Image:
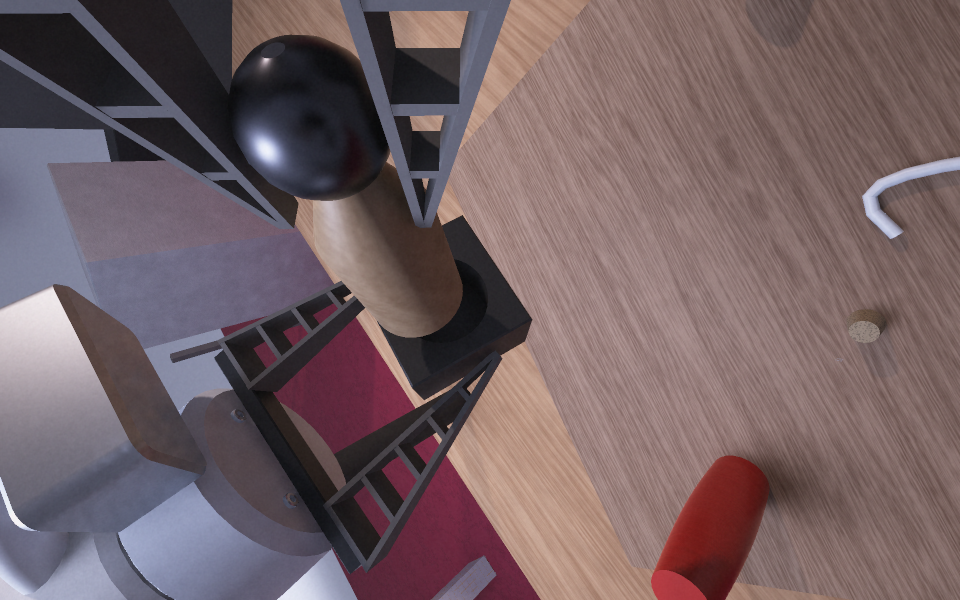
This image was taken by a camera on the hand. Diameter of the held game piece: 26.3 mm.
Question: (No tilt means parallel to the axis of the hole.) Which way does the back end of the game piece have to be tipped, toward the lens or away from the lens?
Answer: Toward the lens

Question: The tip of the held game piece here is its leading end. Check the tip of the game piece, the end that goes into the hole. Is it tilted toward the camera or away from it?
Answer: Toward the camera

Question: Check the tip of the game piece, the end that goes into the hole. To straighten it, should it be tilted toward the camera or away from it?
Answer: Away from it

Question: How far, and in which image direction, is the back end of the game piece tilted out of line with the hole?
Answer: 5° to the left

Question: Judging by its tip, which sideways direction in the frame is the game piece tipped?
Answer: Right

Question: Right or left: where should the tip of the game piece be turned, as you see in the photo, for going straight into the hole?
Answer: left

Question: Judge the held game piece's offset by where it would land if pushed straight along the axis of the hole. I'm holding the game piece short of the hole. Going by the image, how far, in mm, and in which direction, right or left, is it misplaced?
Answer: 6.8 mm, left

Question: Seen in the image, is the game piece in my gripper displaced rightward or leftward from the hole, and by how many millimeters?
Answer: Leftward, 6.8 mm

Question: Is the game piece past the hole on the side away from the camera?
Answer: No

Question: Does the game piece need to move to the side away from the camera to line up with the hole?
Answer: Yes

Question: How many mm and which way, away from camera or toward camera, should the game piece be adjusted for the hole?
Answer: 1.9 mm away from the camera.
